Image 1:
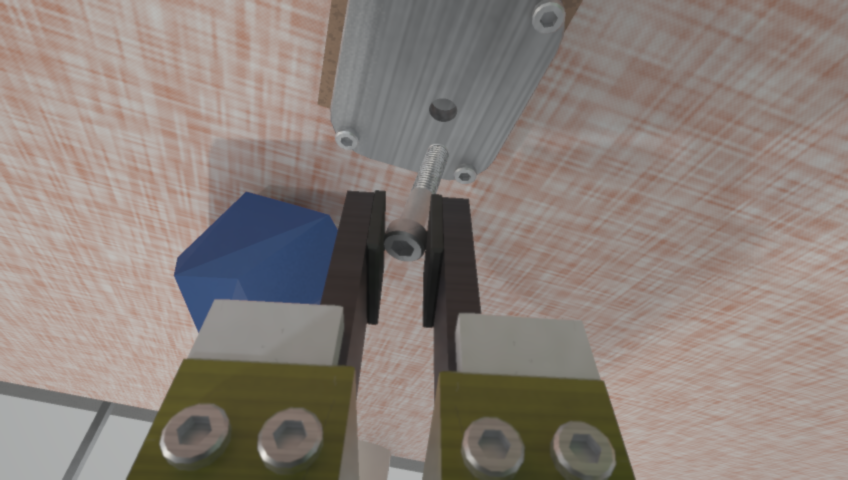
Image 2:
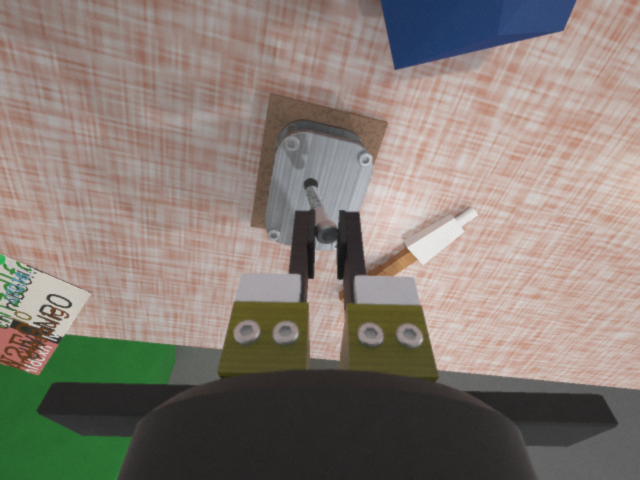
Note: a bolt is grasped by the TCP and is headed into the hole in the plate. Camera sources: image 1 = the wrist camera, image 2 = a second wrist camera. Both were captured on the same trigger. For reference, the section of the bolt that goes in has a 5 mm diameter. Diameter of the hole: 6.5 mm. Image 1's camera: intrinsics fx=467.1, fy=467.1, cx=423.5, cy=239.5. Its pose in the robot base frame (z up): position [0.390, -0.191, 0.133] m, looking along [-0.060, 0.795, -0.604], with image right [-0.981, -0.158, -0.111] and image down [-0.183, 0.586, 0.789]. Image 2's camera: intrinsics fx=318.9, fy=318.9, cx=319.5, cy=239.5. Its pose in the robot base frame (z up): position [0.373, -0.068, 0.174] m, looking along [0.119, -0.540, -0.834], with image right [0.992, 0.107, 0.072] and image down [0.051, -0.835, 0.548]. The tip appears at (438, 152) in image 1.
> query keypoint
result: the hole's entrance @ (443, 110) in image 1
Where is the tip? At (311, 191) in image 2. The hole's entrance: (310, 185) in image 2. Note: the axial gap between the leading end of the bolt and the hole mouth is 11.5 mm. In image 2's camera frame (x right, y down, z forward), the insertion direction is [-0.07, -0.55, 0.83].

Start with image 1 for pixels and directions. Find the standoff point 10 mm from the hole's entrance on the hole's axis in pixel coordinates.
(439, 139)
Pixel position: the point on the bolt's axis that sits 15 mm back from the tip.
(422, 196)
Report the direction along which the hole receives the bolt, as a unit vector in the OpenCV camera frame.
[0.11, -0.79, 0.60]
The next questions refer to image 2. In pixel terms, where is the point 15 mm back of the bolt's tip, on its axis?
(319, 211)
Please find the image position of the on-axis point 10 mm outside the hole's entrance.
(311, 195)
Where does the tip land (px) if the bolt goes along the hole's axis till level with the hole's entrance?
(310, 179)
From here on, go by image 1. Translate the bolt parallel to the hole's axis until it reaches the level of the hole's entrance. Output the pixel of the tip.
(443, 119)
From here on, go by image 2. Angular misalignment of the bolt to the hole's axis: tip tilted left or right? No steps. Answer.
left
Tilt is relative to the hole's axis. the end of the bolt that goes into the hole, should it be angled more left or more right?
right
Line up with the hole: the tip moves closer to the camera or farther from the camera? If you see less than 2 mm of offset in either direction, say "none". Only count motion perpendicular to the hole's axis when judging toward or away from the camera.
farther
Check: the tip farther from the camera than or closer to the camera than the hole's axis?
closer
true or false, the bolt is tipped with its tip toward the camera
true
